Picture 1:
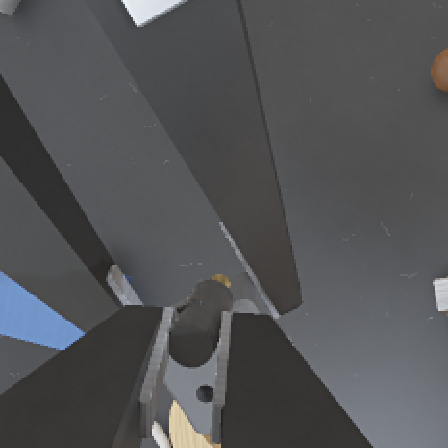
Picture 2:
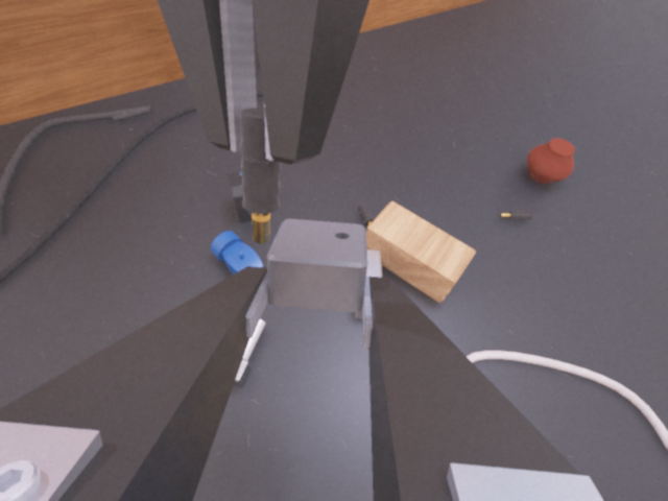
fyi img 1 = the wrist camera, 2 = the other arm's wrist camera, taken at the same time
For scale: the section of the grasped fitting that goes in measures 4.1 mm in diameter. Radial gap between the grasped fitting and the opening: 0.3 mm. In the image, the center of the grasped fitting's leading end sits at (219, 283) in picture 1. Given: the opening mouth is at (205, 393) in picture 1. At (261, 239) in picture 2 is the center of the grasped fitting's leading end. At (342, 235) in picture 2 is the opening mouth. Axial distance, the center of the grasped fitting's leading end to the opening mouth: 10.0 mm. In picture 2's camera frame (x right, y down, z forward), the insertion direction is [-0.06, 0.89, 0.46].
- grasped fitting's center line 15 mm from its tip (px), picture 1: (205, 312)
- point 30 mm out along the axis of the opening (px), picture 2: (350, 137)
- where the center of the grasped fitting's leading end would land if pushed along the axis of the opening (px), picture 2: (262, 275)
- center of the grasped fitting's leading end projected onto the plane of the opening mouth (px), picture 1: (223, 263)

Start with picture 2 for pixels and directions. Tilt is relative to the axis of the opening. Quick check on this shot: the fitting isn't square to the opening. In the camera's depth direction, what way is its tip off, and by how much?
Away from the camera, 6.2°

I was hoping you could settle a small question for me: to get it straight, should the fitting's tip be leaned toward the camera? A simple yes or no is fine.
Yes

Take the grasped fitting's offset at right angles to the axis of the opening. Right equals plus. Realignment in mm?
22 mm

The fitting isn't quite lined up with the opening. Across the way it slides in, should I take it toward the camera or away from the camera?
away

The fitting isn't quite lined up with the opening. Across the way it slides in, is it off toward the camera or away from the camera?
toward

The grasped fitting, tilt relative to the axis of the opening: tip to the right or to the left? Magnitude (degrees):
left, 2.1°

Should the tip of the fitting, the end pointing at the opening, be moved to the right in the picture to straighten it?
Yes
